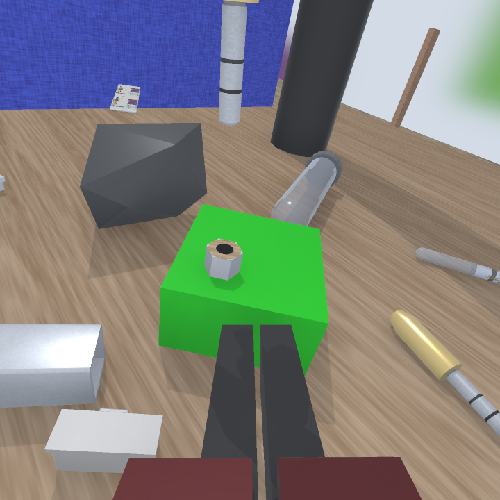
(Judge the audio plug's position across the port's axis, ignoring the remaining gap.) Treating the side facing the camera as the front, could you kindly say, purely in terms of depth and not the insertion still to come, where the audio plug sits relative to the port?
In front of it
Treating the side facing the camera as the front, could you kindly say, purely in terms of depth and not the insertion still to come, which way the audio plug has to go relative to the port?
Toward the back
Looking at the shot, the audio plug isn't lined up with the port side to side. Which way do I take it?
Right
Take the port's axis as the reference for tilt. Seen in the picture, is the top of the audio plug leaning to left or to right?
left
